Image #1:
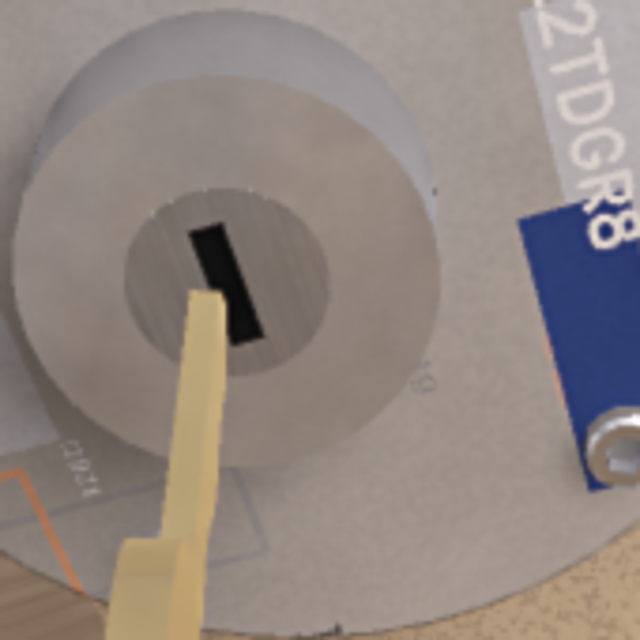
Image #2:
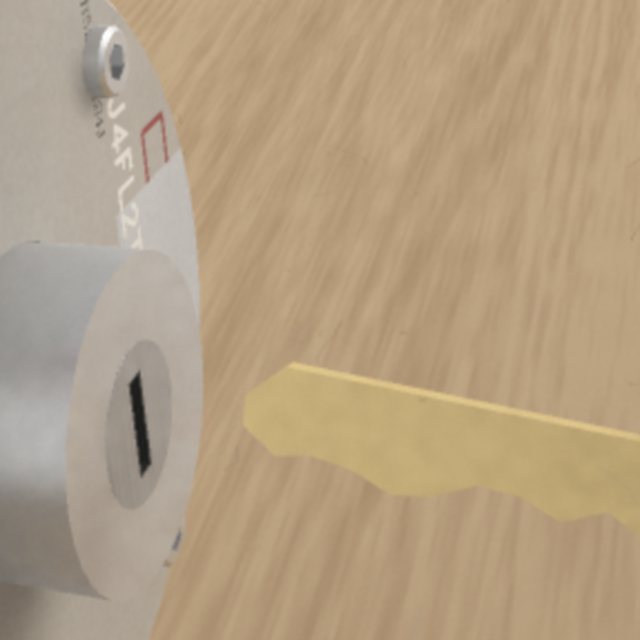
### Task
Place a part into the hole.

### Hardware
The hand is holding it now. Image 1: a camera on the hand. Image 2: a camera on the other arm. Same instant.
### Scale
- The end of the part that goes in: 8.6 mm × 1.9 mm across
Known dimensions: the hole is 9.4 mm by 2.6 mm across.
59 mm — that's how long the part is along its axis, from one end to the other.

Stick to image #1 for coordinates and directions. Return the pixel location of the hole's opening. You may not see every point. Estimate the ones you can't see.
(227, 285)

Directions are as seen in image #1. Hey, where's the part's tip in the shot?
(211, 320)

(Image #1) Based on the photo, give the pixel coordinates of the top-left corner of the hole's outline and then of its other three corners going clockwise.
(186, 231), (222, 221), (265, 337), (231, 346)

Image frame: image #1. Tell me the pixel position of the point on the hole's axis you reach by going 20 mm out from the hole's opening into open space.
(213, 438)

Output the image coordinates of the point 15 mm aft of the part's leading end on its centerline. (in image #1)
(195, 464)

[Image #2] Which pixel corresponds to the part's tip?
(248, 407)

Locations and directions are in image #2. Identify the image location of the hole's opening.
(139, 424)

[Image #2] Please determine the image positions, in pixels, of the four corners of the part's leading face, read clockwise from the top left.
(246, 394), (254, 390), (250, 420), (242, 424)

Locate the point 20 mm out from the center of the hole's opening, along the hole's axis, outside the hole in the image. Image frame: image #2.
(372, 452)

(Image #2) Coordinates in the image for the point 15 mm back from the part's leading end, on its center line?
(430, 448)

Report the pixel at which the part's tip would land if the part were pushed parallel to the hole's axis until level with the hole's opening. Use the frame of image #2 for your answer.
(137, 395)

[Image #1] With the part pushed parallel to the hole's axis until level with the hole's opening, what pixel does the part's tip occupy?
(218, 250)

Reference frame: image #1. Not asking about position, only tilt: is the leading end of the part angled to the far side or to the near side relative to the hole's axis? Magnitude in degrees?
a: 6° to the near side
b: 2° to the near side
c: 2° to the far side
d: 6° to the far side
a

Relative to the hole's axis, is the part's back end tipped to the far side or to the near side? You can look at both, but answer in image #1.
Far side

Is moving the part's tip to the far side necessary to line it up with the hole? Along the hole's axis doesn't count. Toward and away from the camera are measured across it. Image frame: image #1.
Yes

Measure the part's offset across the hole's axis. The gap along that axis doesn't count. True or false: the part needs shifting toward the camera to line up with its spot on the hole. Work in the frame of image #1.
False

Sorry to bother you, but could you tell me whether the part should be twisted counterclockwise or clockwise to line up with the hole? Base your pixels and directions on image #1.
Counterclockwise

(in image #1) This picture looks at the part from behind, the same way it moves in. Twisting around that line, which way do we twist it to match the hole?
Counterclockwise.
